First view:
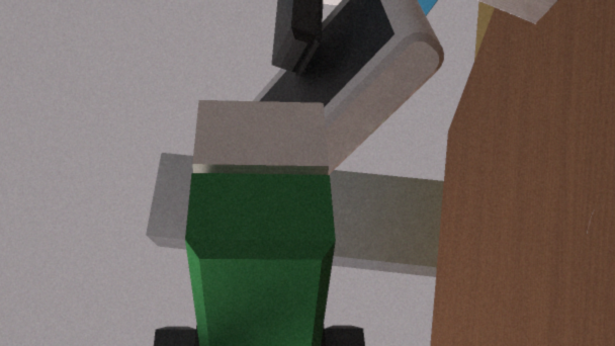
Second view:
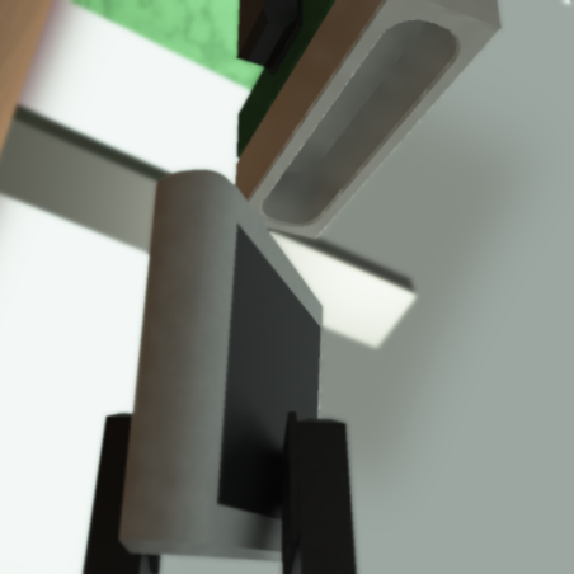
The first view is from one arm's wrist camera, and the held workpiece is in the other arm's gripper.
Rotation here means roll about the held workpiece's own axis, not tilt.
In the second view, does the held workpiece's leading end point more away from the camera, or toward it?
Away
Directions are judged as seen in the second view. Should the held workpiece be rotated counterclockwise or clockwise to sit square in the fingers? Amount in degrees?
Clockwise, 20°
